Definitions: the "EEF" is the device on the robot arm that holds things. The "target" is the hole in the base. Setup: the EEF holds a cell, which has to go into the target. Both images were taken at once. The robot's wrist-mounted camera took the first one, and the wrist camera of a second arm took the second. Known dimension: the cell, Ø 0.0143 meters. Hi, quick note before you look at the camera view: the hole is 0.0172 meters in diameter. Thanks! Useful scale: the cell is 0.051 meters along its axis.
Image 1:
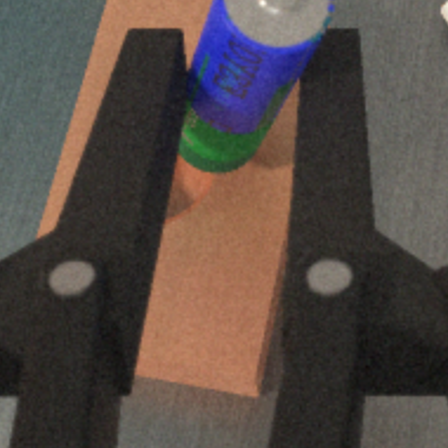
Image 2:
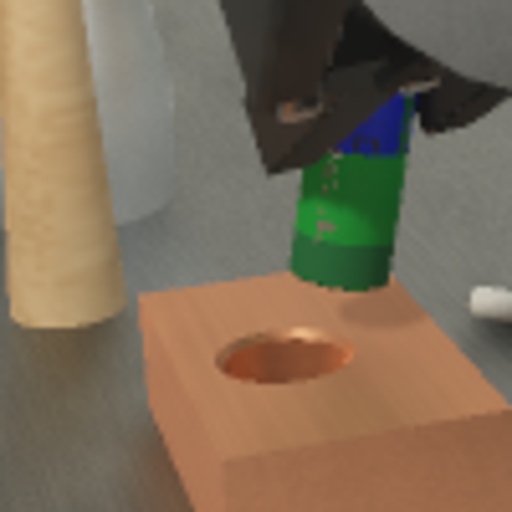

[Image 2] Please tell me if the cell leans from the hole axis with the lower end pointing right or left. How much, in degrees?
Left, 12 degrees

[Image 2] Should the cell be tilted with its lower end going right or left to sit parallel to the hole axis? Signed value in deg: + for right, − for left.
12
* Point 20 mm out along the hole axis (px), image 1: (139, 121)
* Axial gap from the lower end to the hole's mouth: 8 mm
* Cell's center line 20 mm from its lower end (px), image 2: (358, 139)
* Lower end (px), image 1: (216, 130)

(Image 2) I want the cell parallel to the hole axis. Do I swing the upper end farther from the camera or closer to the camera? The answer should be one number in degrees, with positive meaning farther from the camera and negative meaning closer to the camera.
-3

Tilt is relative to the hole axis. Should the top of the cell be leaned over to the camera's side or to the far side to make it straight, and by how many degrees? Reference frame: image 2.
To the camera's side, 3 degrees.
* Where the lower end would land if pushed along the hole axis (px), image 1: (219, 148)

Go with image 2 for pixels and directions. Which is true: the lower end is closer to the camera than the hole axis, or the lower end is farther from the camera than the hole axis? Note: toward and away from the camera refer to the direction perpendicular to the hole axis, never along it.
Farther

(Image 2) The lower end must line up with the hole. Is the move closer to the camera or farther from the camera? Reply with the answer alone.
Closer
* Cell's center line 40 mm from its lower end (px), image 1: (261, 30)
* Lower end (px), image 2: (338, 276)
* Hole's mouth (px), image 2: (285, 355)
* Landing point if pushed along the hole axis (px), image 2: (342, 331)
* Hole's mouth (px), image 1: (153, 167)
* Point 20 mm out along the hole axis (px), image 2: (275, 217)

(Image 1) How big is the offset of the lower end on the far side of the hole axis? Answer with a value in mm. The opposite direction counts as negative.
0
